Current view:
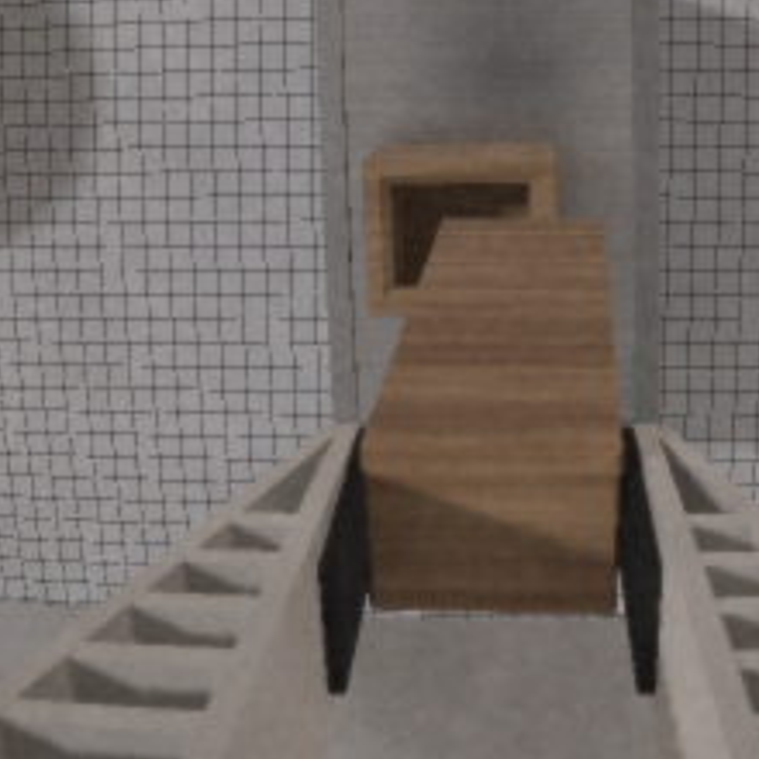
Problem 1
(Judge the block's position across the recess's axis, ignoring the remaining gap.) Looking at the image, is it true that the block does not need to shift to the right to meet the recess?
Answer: Yes
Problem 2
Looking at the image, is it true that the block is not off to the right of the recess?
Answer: No
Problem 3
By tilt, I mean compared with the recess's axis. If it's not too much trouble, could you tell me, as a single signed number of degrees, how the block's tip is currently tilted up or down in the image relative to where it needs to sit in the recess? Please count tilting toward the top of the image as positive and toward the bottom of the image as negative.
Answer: +7°
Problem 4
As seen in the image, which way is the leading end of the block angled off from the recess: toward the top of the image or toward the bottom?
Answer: top
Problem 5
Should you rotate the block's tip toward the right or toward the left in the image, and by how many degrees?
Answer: Toward the left, 3°
